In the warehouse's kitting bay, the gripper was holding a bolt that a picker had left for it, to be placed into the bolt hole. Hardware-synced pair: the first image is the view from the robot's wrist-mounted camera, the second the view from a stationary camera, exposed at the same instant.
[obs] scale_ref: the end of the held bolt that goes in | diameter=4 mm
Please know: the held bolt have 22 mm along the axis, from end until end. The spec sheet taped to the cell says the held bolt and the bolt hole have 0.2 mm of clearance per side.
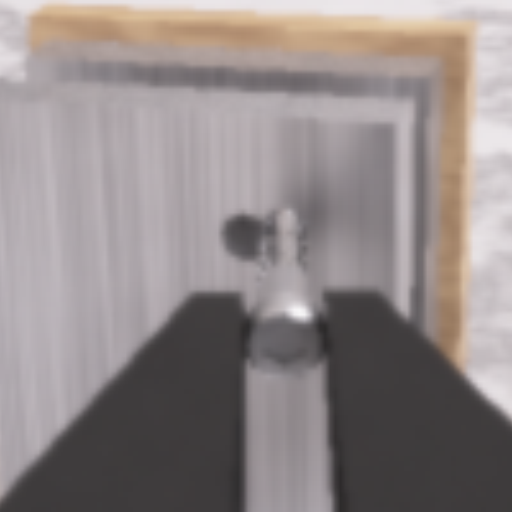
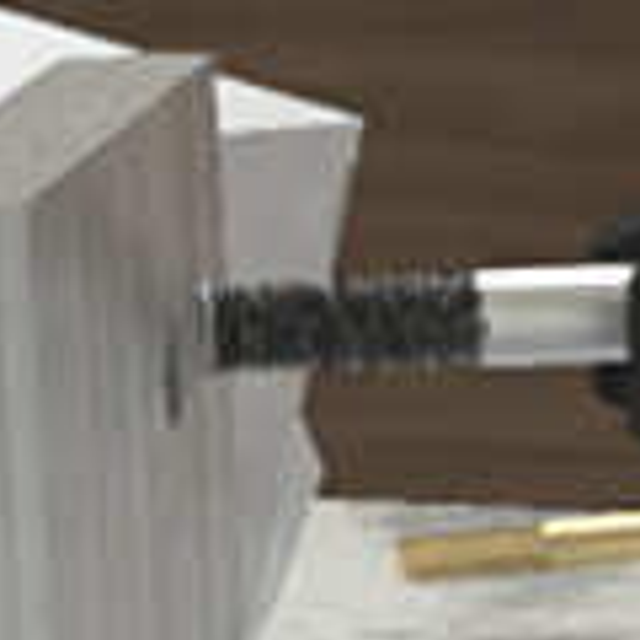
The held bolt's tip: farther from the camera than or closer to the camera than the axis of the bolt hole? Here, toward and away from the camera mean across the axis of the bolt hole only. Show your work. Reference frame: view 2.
View 2: tip at (202, 330), bolt hole at (173, 376)
View 1: tip at (282, 230), bolt hole at (245, 237)
Let g be the gap along the axis, d the offset away from view 2's camera, and s the offset downward in view 2
s ≈ -1.9 mm
In view 2 it looks 1.2 mm out along the axis: 0.98 g + 0.19 d = 1.2
In view 1 it looks 2.1 mm across the axis (right is positive): 0.89 d + 0.45 s = 2.1
Solving: g = 0.6 mm, d = 3.3 mm
So: farther
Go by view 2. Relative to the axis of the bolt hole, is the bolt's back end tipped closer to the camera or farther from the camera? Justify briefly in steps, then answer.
If it were straight, the bolt would be seen about 80° from end-on
It's seen about 96° from end-on
Its back end leans 96 - 80 = 16° farther from the camera, so its tip points closer to the camera
So: farther
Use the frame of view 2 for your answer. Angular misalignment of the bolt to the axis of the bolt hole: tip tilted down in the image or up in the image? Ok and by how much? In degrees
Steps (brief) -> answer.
Tip at (202, 330)
10 mm back along its center line: (440, 320)
If it were straight, that would be at (440, 326)
The difference has a component of 5.6 px up in the image
At about 24.63 px/mm, that's 5.6 / 24.63 = 0.2 mm
Its back end leans asin(0.2 / 10) = 1° that way, so its tip points down in the image
So: 1° down
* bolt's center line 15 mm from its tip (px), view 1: (284, 303)
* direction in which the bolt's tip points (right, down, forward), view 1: [0.03, -0.45, 0.89]
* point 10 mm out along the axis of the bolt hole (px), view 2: (414, 372)
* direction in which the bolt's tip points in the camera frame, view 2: [-0.99, 0.06, -0.12]
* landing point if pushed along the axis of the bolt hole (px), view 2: (187, 330)
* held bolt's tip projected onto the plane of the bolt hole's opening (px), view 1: (284, 227)
